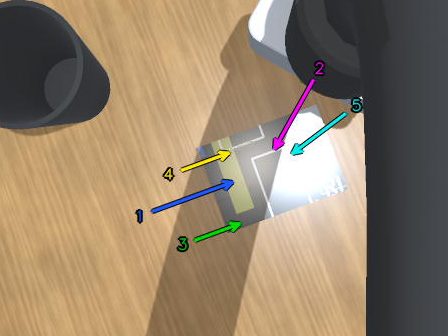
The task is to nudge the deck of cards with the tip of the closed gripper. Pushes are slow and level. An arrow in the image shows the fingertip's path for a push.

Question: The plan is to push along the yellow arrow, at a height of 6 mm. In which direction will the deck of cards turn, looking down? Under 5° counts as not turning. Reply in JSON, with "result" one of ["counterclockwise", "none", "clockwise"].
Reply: {"result": "clockwise"}
